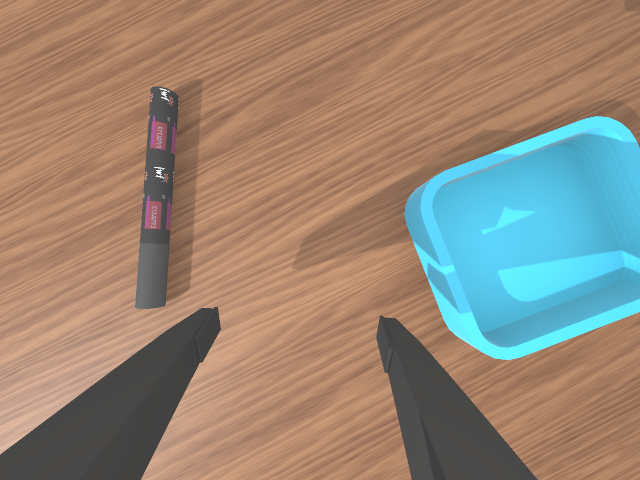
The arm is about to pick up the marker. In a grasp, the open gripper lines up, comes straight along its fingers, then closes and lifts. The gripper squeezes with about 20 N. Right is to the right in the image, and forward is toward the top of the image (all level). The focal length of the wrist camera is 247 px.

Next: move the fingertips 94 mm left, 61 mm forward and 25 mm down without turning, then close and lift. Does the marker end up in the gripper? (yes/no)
yes

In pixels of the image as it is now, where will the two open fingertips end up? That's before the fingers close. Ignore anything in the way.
[91, 210] and [219, 217]
